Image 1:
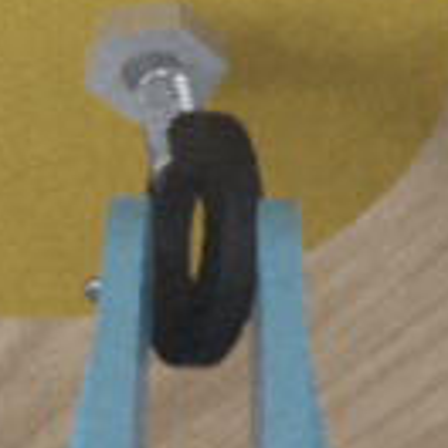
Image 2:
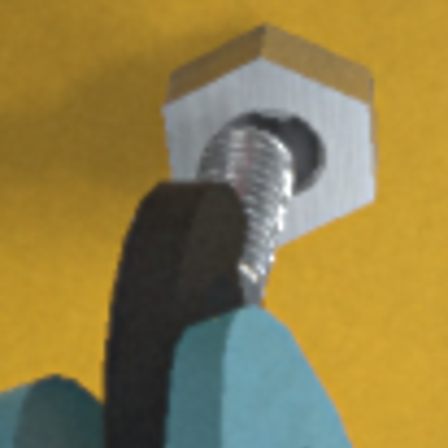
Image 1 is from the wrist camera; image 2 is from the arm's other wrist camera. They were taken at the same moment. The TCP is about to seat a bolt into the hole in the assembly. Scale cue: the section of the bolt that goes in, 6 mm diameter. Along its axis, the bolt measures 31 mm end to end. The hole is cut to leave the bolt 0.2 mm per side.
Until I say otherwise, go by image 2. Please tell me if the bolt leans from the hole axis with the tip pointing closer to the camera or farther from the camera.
closer
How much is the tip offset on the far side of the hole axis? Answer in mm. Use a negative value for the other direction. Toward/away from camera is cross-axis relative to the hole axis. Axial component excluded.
-0.1
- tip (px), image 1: (165, 88)
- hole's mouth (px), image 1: (155, 75)
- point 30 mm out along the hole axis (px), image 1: (163, 333)
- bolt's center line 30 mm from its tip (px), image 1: (216, 337)
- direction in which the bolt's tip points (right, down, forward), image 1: [-0.16, -0.67, 0.72]
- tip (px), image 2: (248, 160)
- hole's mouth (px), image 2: (270, 154)
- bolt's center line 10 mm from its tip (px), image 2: (218, 272)
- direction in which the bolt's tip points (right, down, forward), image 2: [0.15, -0.66, 0.74]
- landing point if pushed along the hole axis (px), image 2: (250, 150)
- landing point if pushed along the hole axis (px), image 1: (165, 80)
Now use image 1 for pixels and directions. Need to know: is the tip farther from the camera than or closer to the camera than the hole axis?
farther
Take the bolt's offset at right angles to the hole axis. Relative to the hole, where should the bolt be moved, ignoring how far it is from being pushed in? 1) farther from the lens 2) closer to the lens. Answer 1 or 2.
2
